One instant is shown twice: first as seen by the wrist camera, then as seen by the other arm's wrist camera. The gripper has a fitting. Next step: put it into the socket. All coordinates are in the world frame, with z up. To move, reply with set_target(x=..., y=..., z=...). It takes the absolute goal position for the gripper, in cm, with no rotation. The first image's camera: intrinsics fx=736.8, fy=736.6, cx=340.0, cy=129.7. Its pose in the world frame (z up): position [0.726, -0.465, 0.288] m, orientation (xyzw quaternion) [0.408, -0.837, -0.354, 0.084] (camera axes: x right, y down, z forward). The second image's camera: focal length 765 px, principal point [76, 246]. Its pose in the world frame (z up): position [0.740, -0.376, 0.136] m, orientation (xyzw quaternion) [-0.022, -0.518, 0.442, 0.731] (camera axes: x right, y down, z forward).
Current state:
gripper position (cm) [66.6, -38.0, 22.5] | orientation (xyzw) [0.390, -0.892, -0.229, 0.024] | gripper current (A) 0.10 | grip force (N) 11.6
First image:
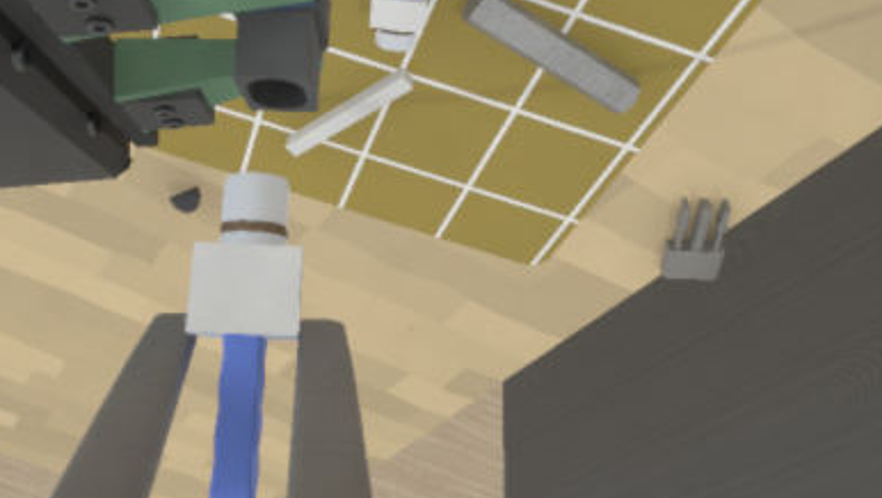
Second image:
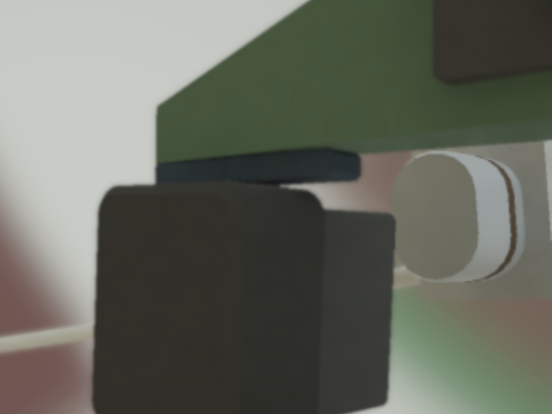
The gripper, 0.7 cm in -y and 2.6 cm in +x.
set_target(x=69.2, y=-38.7, z=22.5)
